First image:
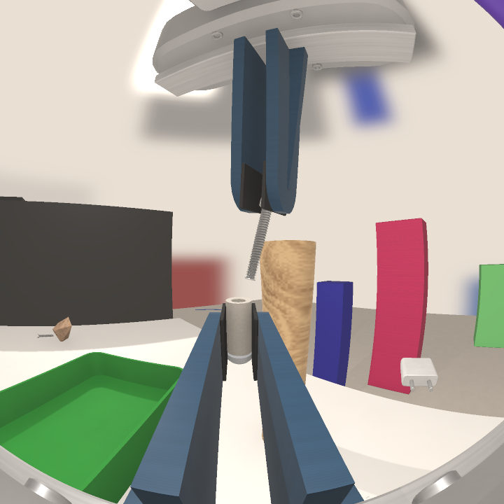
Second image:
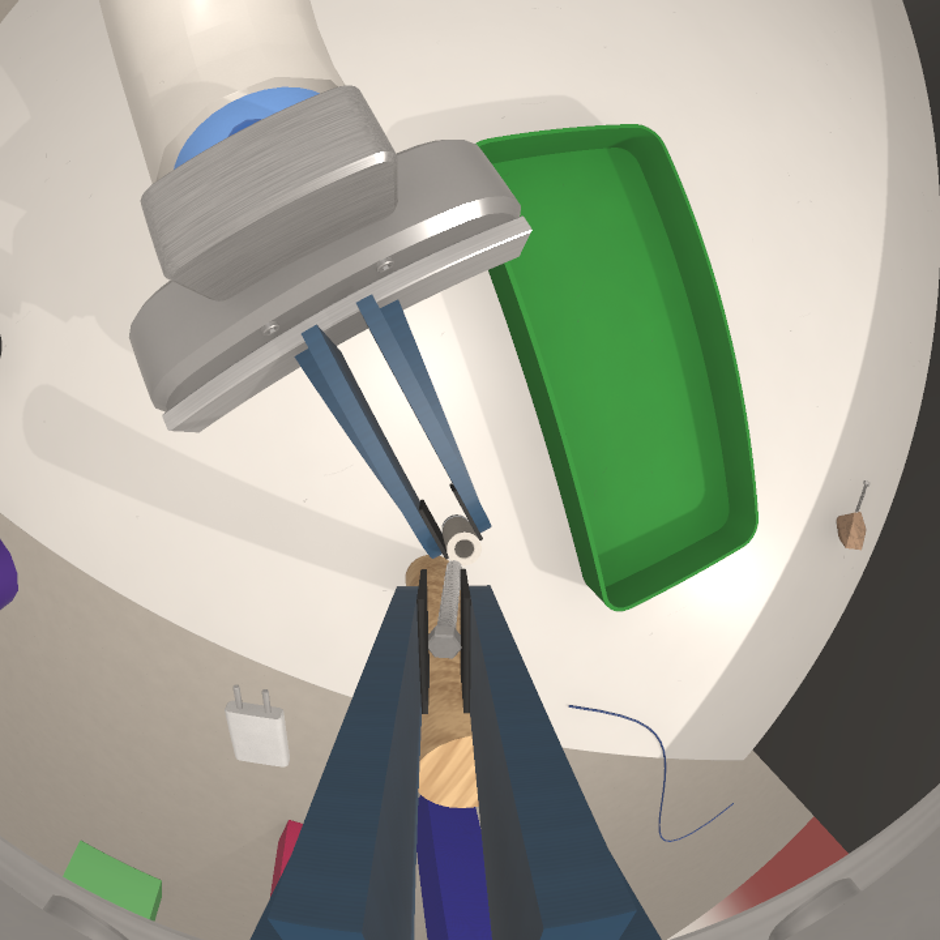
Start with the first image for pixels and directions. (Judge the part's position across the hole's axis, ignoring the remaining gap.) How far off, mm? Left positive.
-4.0 mm
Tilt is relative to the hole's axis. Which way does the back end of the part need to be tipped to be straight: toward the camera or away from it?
The back end needs to be tipped toward the camera.
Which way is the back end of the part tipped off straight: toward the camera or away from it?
The back end is tipped away from the camera.
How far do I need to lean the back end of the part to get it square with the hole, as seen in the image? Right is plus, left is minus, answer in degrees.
-14°
